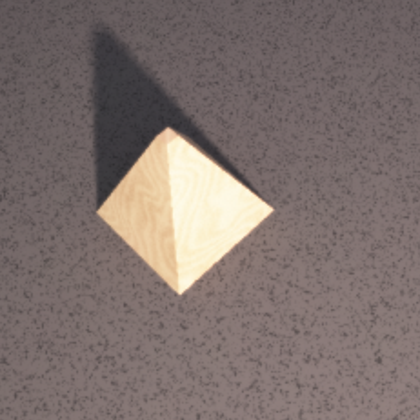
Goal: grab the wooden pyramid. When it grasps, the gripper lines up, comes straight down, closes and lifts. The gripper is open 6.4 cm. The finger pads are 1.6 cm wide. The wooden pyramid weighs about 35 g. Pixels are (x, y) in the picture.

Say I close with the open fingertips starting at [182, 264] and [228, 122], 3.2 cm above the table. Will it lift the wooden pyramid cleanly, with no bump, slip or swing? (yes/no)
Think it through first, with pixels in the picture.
Way in: clear.
The fingers overlap it by 2.0 cm from their tips.
They meet a corner or a slope.
That's too steep for friction to hold.
Answer: no
